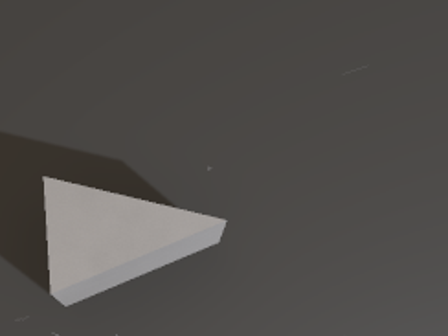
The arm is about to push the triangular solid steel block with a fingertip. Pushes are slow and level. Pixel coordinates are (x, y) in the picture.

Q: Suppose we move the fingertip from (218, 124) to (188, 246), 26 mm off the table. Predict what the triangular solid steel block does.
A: It slides, and turns clockwise by about 20° (seen from above).
